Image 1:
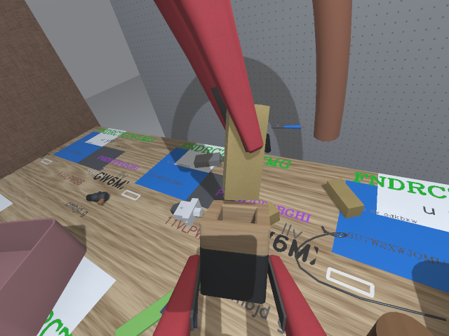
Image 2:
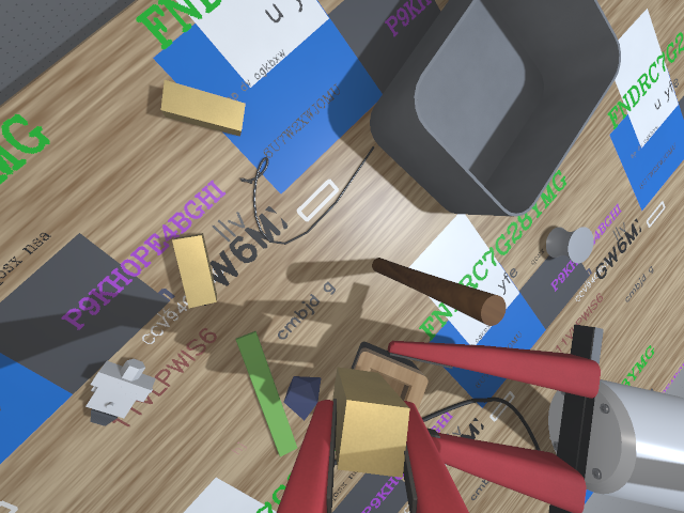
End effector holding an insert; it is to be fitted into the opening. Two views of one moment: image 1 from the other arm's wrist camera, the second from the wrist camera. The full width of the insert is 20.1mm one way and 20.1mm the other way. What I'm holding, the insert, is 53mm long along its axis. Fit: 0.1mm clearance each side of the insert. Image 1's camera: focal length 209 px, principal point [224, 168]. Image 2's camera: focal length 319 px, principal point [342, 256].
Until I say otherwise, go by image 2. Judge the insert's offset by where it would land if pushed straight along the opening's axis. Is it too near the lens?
Yes
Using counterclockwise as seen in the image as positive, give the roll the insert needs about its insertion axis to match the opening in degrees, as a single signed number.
-14
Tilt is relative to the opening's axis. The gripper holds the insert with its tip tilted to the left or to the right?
The tip is tilted to the left.
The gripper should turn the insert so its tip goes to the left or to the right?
So the tip goes to the right.
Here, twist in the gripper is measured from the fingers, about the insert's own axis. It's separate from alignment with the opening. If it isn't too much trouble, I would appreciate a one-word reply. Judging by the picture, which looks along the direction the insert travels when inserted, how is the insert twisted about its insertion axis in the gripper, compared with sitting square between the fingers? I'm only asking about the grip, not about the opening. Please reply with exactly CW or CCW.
CW
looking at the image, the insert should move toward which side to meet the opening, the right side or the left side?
the right side
